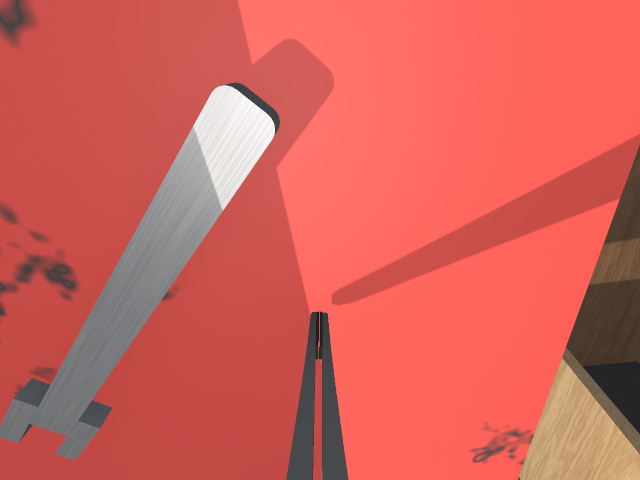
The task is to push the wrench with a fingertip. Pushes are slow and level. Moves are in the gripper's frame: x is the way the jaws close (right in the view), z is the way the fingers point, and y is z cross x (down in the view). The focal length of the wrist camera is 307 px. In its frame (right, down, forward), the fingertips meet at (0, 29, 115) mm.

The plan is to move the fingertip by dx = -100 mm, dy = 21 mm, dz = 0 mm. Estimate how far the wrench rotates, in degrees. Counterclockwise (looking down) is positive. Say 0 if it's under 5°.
0

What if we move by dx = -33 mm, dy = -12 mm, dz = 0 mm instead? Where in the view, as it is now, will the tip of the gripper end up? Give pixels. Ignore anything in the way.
(227, 290)

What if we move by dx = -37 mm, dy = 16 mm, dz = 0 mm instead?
(226, 344)

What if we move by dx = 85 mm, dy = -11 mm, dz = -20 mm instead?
(599, 342)

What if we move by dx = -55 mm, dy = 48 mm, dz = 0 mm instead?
(196, 392)
